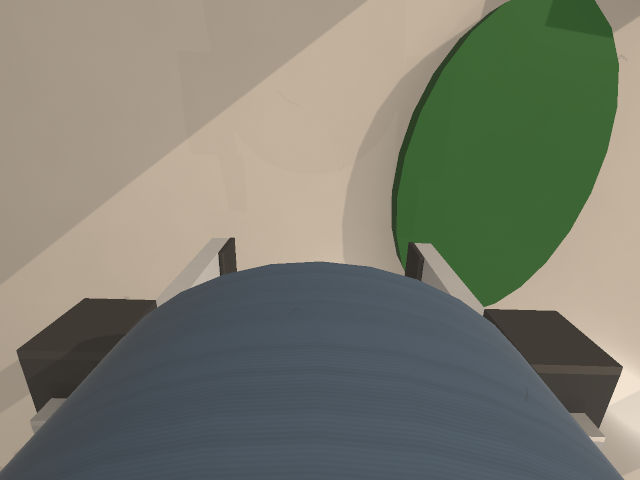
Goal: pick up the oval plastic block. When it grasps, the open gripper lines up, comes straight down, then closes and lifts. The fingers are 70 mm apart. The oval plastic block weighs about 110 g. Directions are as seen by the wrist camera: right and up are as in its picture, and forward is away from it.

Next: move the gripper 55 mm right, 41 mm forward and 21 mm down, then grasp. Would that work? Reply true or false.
false

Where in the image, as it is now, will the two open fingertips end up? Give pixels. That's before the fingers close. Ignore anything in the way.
(358, 294) and (490, 297)

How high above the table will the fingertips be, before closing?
4 mm

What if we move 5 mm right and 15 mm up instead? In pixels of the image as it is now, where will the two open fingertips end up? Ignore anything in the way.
(248, 222) and (417, 227)

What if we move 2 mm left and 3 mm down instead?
(231, 265) and (401, 269)

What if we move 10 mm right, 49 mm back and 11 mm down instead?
(230, 308) and (489, 315)

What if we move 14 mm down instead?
(236, 291) and (405, 295)
